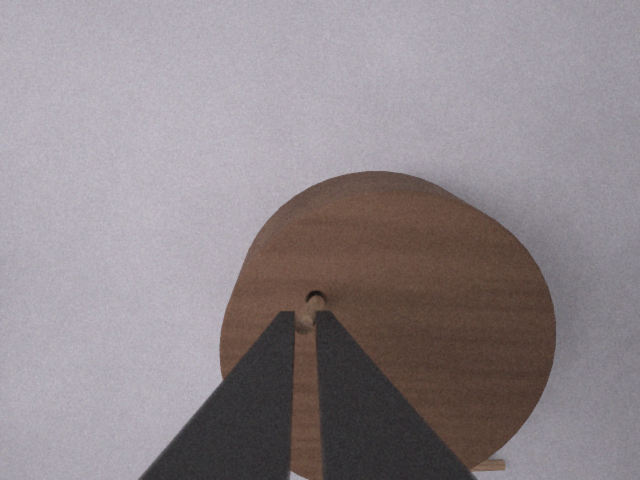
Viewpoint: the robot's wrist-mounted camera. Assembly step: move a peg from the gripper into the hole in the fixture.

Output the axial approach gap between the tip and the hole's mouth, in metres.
0.0024 m

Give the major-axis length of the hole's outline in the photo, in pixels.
20 px

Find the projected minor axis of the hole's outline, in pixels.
18 px

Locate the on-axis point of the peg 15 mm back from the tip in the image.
(310, 313)

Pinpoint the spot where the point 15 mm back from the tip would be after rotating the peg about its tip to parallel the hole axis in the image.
(318, 329)

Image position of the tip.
(316, 303)

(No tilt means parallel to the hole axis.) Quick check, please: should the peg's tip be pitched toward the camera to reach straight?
Yes

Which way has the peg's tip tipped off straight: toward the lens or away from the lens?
Away from the lens, by 15°.

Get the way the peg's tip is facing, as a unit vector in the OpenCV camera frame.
[0.09, -0.02, 1.00]

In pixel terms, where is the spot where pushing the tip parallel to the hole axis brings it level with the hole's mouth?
(316, 299)

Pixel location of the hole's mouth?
(316, 299)
